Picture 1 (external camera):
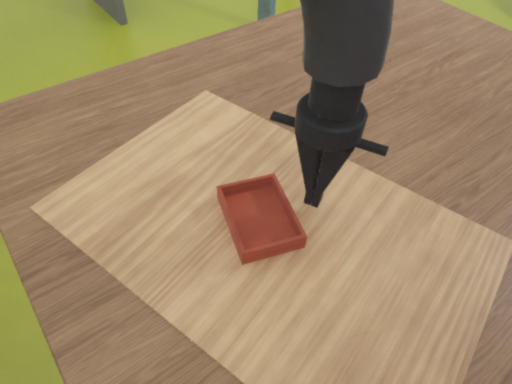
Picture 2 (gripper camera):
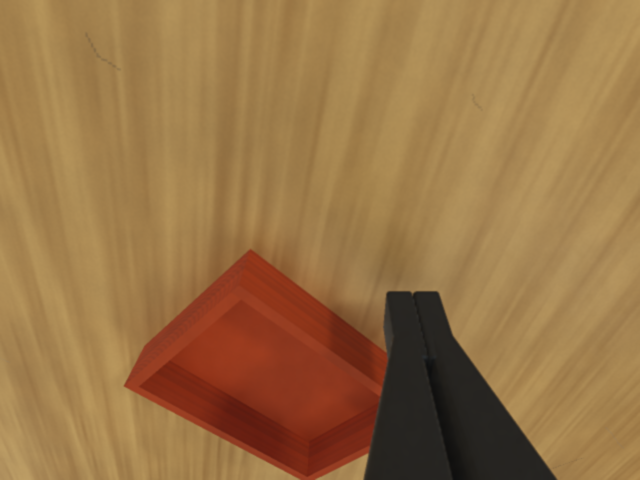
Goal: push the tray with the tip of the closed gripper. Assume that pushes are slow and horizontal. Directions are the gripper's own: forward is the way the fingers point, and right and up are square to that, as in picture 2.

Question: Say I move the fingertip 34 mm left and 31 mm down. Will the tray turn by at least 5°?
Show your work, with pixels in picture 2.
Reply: The push goes from (410, 310) to (309, 372).
In picture 2, it goes mostly left.
The center of mass is at (283, 375). Projected to the push's height, it's at (281, 392).
The push's line passes through the center of mass.
Pushing left, through the center of mass, slides it with almost no turn.
Answer: No.

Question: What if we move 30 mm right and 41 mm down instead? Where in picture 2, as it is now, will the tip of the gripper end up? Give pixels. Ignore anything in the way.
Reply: (480, 391)

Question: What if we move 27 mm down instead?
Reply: (402, 366)

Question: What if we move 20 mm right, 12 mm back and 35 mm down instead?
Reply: (462, 409)

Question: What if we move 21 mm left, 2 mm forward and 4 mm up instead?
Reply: (345, 296)

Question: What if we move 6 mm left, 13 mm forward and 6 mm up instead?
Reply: (388, 272)
